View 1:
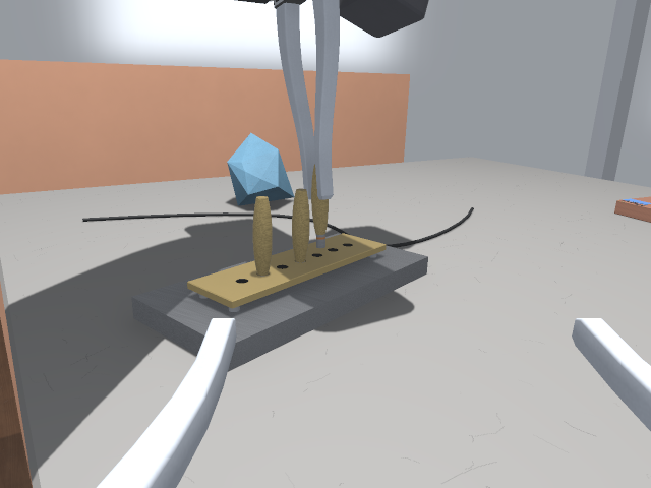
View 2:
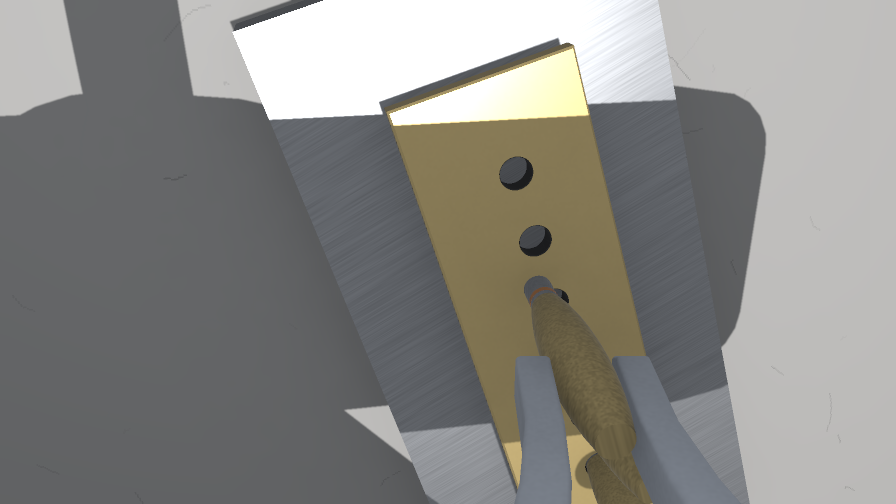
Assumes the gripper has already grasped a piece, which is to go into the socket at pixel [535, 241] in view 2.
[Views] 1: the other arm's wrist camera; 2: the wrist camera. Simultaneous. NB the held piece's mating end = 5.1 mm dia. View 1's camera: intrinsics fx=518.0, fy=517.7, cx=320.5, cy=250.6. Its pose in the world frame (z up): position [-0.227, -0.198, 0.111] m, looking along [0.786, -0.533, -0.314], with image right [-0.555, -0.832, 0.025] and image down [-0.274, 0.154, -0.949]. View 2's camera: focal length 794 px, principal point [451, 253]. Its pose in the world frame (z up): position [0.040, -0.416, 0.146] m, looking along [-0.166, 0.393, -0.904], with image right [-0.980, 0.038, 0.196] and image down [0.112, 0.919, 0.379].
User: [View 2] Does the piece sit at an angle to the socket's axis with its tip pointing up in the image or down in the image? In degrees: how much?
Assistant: 0.1° up
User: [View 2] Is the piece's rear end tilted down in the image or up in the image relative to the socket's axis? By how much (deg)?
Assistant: 0.1° down
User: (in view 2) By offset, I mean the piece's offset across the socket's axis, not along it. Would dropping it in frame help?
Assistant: No
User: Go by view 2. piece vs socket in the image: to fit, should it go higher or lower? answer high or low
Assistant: high
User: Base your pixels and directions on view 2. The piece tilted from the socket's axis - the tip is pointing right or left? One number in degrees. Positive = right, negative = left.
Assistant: 4.6
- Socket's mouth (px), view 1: [332, 249]
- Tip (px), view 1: [320, 247]
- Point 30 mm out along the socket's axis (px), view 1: [334, 198]
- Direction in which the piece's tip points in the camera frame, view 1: [0.02, 0.97, 0.25]
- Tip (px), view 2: [537, 287]
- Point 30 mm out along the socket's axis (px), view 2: [595, 316]
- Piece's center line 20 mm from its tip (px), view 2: [564, 342]
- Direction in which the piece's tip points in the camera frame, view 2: [-0.12, -0.39, 0.92]
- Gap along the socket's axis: 2.7 mm
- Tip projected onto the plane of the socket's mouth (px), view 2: [533, 281]
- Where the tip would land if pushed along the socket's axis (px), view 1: [320, 251]
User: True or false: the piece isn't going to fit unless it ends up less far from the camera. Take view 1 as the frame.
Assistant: False
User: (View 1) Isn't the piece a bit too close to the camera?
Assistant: Yes
